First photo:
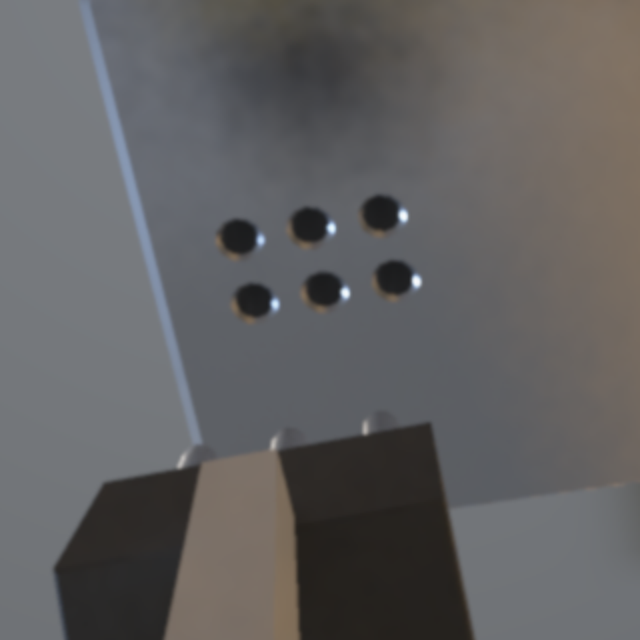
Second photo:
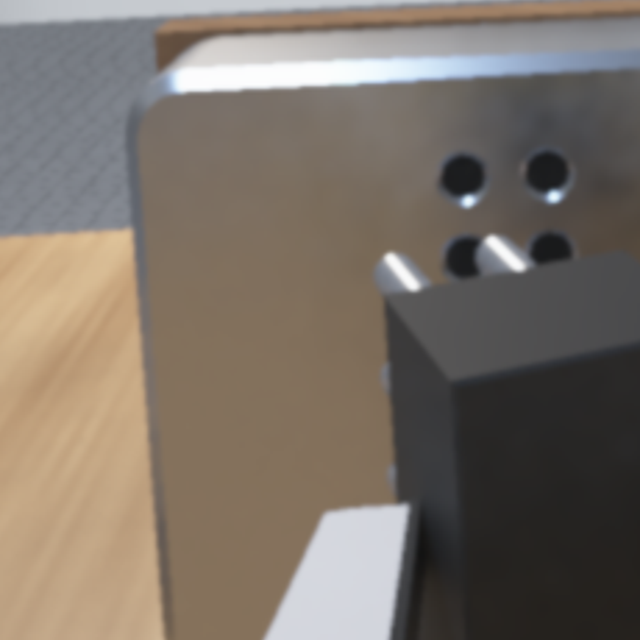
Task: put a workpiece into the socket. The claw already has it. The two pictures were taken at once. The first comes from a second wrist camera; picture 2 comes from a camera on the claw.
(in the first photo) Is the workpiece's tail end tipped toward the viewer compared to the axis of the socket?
yes
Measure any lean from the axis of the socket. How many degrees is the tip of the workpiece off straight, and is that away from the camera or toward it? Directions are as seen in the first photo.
19.9°, away from the camera
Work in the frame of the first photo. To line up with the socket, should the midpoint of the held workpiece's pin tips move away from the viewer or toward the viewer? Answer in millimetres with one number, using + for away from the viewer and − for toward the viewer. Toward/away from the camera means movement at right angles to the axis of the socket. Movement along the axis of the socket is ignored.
-4.3
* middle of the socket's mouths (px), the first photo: (317, 260)
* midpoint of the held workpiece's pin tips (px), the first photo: (299, 494)
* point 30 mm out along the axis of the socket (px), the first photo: (309, 445)
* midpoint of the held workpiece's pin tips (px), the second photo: (451, 364)
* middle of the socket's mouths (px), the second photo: (509, 258)
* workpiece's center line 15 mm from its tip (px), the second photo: (517, 448)
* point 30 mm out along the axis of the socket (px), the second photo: (505, 379)
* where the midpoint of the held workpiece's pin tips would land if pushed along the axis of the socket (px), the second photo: (465, 243)
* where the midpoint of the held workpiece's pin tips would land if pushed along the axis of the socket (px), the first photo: (309, 294)
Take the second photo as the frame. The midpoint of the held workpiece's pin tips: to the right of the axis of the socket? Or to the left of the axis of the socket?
left
